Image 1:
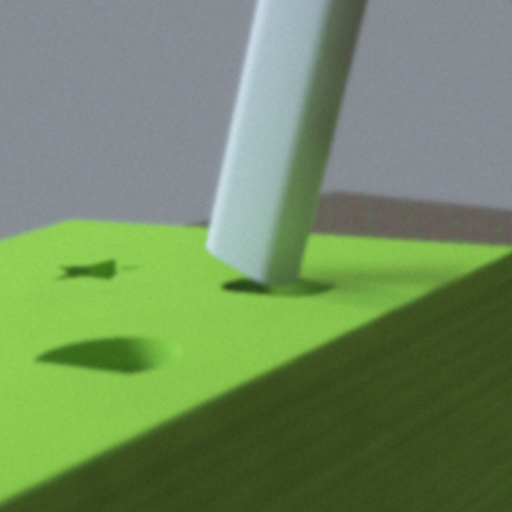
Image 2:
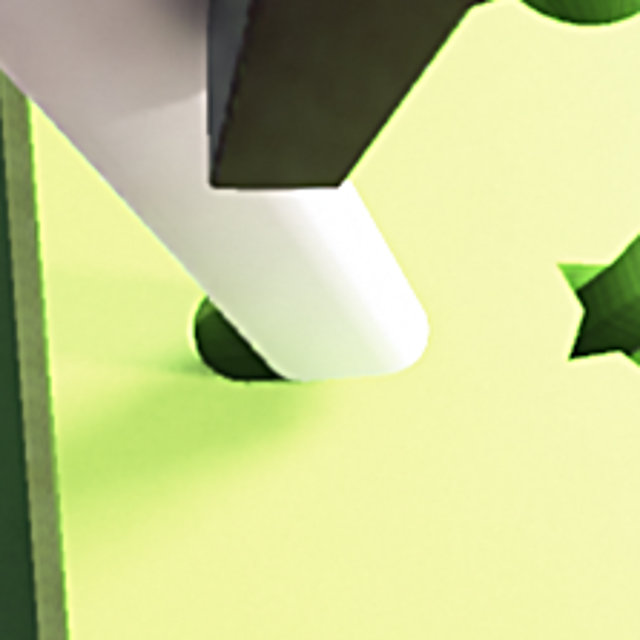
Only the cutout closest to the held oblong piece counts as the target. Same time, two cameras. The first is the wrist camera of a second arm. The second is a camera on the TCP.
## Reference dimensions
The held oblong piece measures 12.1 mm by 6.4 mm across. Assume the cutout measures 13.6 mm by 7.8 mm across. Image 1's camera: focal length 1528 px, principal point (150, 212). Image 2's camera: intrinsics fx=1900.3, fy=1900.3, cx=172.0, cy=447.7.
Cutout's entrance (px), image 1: (277, 286)
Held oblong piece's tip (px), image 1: (252, 260)
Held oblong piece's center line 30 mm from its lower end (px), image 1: (308, 20)
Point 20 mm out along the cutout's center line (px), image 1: (265, 112)
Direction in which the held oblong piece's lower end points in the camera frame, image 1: [-0.17, 0.87, 0.46]
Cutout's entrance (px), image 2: (282, 327)
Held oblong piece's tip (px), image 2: (343, 335)
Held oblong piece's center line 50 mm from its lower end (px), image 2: (140, 56)
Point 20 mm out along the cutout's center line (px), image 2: (332, 258)
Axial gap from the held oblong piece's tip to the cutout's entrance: 2.4 mm
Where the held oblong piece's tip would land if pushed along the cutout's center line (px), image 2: (337, 343)
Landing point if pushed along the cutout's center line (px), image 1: (254, 280)
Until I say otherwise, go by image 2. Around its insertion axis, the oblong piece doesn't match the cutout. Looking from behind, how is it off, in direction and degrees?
Clockwise by 4.0°
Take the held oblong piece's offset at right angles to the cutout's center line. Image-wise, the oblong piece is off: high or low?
Low
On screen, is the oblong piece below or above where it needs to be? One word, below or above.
below
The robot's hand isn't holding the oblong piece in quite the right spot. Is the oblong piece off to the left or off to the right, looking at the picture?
It's off to the right.
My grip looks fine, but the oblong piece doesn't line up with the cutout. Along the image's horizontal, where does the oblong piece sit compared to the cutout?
To the right of it.
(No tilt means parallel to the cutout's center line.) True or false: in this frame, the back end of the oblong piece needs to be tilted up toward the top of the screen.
False
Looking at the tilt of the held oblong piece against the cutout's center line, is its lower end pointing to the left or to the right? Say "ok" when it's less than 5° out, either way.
Right
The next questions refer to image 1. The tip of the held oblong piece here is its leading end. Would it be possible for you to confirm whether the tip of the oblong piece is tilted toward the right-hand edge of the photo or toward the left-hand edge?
It is tilted toward the left-hand edge.
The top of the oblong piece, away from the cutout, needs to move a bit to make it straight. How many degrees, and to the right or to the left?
14.9° to the left
